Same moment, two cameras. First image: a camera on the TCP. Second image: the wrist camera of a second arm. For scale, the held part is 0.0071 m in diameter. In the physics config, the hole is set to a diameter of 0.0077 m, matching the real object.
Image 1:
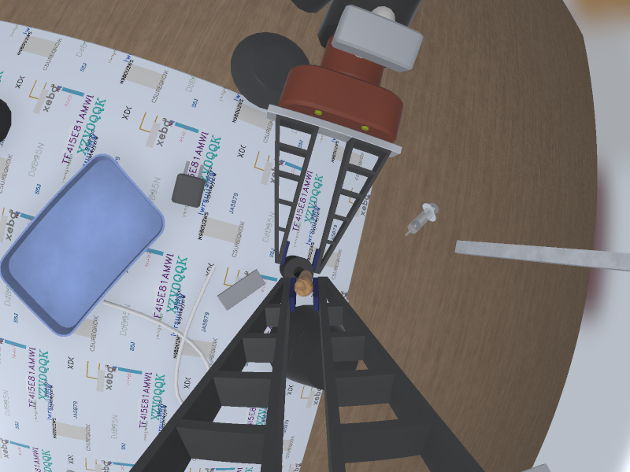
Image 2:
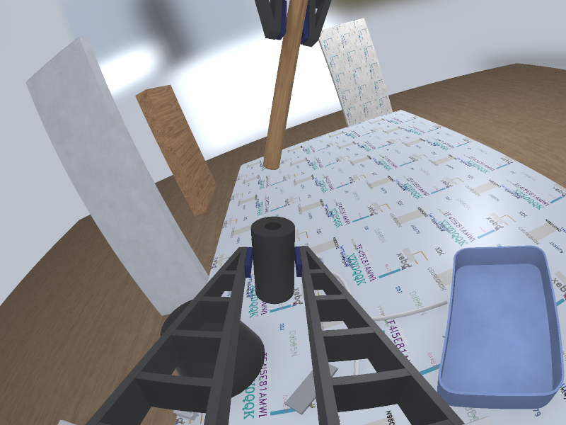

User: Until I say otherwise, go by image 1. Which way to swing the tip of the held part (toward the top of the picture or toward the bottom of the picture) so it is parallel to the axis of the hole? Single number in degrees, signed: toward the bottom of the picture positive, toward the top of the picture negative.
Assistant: -2.0
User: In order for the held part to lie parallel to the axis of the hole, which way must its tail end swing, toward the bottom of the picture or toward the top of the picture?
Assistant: Down
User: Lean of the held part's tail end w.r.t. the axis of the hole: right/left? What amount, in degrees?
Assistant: 9.5° left
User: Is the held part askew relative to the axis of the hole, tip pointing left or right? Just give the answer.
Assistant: Right
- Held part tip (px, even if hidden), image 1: [305, 276]
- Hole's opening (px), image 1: [299, 272]
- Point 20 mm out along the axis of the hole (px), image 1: [303, 274]
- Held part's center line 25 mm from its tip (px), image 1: [305, 278]
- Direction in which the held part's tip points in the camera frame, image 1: [-0.02, 0.06, 1.00]
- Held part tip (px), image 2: [270, 167]
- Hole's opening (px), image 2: [272, 226]
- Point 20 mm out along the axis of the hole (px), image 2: [271, 185]
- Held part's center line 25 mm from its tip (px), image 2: [280, 110]
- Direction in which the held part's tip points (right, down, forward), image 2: [-0.16, 0.89, 0.42]
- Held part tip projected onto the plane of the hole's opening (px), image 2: [272, 226]
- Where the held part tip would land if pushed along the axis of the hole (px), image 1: [299, 272]
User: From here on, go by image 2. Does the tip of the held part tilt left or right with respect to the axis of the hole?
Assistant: Left
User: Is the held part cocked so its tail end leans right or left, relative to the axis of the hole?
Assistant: Right
